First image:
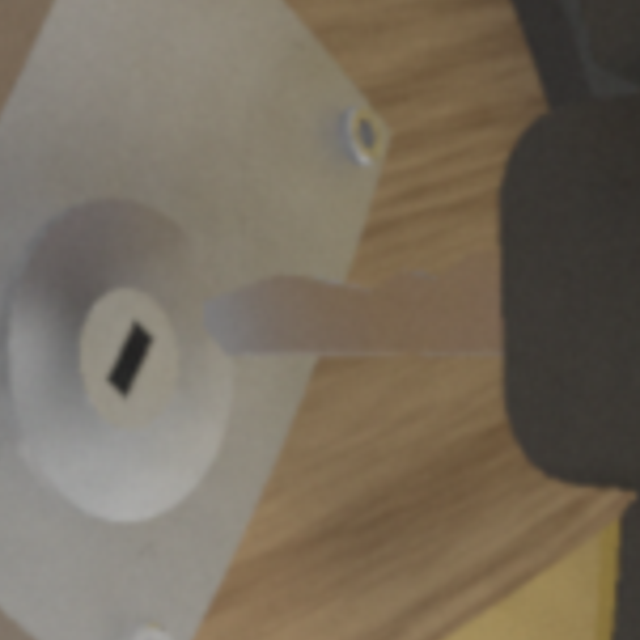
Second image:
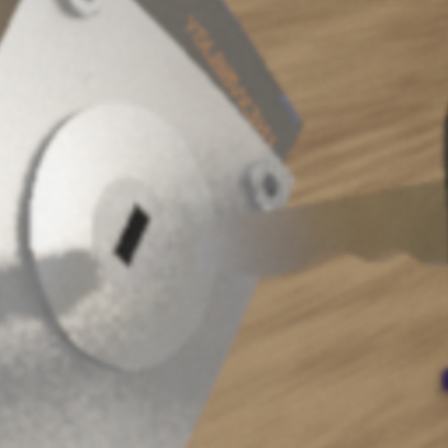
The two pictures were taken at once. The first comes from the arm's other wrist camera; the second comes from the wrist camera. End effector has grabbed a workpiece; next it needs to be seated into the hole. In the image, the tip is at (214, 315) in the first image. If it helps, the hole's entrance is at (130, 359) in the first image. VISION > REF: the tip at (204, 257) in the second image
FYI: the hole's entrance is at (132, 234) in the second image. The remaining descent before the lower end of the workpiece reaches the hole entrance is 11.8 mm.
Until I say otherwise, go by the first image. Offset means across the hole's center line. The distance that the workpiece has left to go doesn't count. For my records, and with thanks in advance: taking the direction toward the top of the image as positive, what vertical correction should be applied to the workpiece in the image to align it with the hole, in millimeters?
-3.1 mm

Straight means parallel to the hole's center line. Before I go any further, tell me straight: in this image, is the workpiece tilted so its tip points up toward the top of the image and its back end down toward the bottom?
Yes

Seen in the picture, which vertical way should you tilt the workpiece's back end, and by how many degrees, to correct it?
Up, 2°

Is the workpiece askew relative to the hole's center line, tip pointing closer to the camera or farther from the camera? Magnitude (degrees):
Farther, 1°

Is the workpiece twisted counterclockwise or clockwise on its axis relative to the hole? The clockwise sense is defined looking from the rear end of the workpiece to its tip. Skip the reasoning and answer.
Counterclockwise

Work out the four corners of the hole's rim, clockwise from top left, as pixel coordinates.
(134, 317), (154, 338), (125, 401), (105, 380)

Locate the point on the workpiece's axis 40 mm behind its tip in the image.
(610, 295)

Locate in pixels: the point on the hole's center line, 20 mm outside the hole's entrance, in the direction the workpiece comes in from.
(283, 348)

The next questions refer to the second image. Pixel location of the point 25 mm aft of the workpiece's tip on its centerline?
(395, 231)

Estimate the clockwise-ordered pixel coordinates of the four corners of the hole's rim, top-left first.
(135, 200), (151, 217), (128, 269), (111, 252)

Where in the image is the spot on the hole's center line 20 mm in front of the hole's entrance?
(258, 219)

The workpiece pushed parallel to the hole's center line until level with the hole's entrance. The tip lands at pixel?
(133, 263)

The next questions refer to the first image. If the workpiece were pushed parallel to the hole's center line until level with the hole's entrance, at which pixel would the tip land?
(129, 324)
